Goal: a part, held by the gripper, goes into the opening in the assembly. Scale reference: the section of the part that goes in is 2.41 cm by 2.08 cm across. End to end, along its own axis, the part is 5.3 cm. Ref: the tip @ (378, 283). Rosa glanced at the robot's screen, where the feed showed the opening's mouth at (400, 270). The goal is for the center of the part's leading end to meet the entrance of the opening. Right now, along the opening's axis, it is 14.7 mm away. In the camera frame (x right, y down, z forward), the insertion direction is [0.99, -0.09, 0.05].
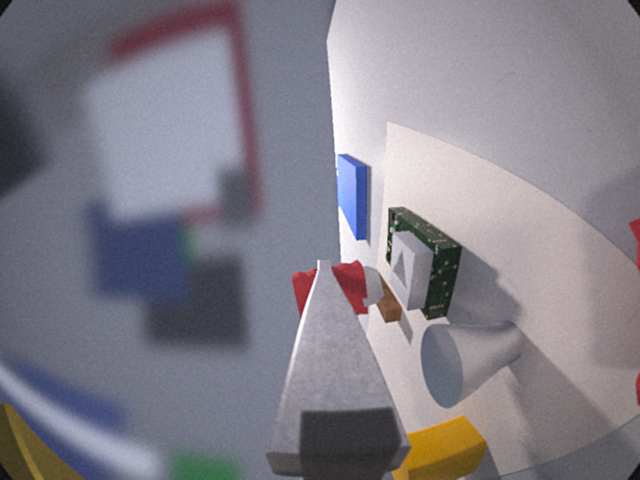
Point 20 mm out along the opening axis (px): (370, 274)
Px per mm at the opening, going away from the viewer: 0.5
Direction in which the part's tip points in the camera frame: [0.98, -0.19, 0.10]
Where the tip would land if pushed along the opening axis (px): (400, 280)
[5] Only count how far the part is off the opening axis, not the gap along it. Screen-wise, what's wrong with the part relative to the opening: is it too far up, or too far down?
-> It's too far down on the screen.
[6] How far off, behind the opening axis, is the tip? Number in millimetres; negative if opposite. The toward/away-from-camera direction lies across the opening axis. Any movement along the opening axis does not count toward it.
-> 1.8
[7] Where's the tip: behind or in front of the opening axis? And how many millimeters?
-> 1.8 mm behind
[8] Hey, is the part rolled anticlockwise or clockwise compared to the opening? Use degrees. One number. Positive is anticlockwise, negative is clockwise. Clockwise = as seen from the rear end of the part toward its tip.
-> 8
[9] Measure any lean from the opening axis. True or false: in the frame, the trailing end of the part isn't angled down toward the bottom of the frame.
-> False
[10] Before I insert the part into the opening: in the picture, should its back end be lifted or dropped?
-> Lifted
